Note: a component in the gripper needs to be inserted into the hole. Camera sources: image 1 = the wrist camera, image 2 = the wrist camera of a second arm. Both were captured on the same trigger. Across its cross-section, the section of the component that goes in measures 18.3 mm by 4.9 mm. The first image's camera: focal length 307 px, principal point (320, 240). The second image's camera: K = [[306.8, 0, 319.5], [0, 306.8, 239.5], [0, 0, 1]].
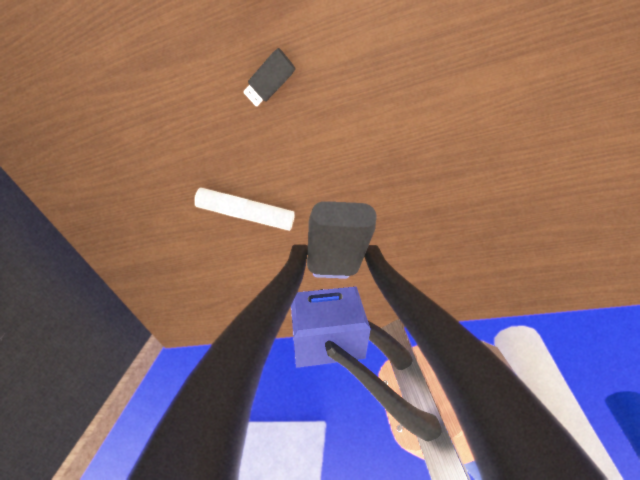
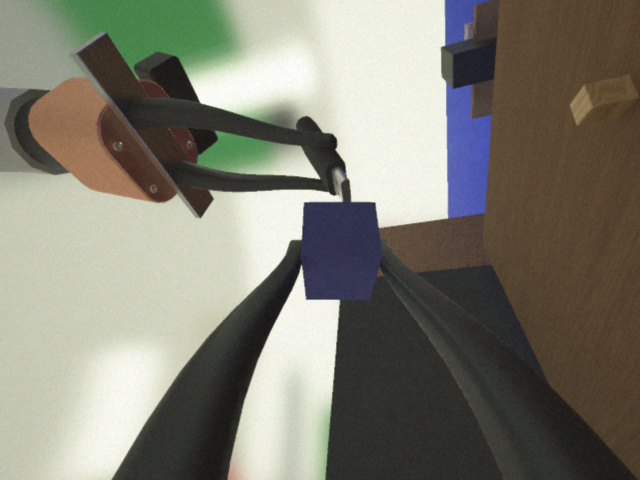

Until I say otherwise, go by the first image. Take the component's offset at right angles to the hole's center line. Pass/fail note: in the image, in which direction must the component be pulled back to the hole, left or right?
Left

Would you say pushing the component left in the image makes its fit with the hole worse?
No

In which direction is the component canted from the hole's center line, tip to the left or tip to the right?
left

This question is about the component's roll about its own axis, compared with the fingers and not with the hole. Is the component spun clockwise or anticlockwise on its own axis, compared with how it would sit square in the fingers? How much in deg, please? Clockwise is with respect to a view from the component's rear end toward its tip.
clockwise, 1°

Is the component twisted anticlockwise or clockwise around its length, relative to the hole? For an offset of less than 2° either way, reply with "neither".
clockwise

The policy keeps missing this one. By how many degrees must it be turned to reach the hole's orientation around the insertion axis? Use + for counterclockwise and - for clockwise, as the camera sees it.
9°

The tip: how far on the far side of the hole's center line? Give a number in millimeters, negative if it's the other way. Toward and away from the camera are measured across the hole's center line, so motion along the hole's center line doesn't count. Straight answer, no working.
-1.4

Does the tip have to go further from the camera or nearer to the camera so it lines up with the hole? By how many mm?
further, 1.4 mm

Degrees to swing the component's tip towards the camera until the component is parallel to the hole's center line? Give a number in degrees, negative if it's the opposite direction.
+24

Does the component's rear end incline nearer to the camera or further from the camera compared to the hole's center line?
nearer
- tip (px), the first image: (331, 273)
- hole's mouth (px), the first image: (325, 297)
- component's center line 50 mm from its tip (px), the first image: (343, 217)
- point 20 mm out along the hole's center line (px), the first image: (325, 269)
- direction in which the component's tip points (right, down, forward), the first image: [-0.05, 0.49, 0.87]
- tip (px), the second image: (346, 192)
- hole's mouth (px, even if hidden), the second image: (352, 226)
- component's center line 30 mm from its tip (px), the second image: (321, 156)
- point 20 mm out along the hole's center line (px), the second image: (349, 194)
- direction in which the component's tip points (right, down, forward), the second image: [0.40, 0.74, -0.54]
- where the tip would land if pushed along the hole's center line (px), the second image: (348, 223)
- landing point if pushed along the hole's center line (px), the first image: (330, 299)

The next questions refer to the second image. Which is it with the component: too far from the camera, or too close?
Too close to the camera, 2.6 mm.

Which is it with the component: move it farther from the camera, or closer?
Move it farther from the camera, 2.6 mm.
